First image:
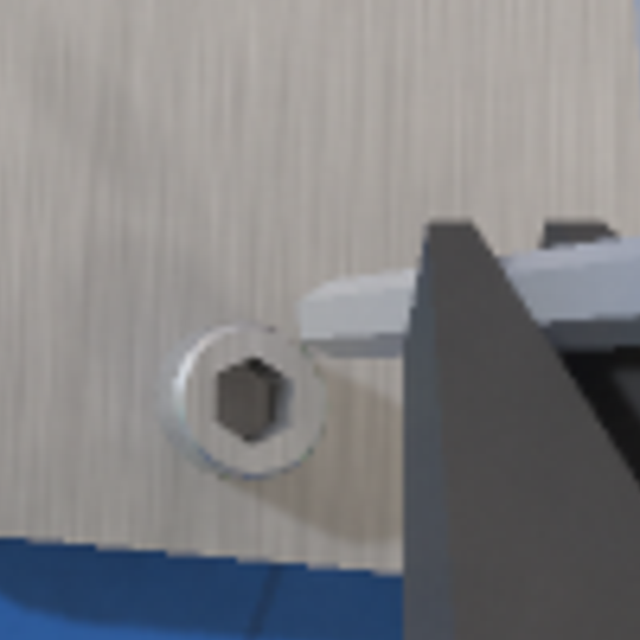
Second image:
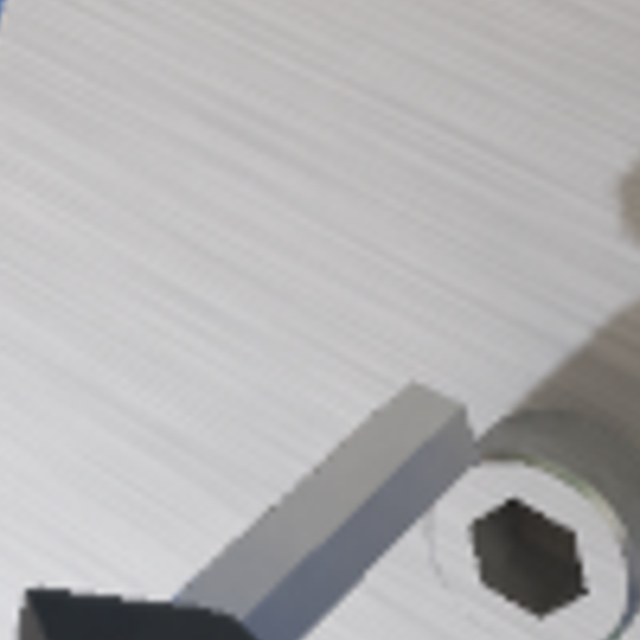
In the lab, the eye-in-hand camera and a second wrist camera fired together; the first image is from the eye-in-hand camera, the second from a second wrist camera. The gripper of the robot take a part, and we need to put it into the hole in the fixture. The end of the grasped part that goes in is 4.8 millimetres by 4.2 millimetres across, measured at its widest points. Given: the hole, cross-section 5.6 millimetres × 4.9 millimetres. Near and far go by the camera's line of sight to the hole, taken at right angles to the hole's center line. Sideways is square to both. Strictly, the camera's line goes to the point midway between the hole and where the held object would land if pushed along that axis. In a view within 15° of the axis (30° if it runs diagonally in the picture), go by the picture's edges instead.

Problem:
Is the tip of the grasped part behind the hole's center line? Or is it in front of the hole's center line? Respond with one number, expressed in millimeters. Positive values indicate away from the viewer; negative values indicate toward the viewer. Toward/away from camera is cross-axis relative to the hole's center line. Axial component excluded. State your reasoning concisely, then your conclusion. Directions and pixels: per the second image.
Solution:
The second image: leading end at [431, 430], hole at [527, 558]
The first image: leading end at [331, 320], hole at [253, 400]
Let g be the gap along the axis, d the offset away from the second image's camera, and s the offset to the right in the second image
s ≈ -6.4 mm
In the second image it looks -1.5 mm out along the axis: 0.52 g + 0.85 d + 0.04 s = -1.5
In the first image it looks 4.9 mm out along the axis: 0.25 g - 0.89 d - 0.37 s = 4.9
Solving: g = 1.5 mm, d = -2.4 mm
Final answer: -2.4
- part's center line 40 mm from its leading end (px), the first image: [579, 296]
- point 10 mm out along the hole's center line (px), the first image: [298, 401]
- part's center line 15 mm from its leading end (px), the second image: [297, 559]
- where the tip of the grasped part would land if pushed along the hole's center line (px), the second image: [443, 418]
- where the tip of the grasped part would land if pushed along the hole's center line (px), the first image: [324, 321]

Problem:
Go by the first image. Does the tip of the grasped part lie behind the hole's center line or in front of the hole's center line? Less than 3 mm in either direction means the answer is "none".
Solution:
behind

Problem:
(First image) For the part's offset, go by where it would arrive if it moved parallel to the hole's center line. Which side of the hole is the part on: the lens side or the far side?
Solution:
the far side
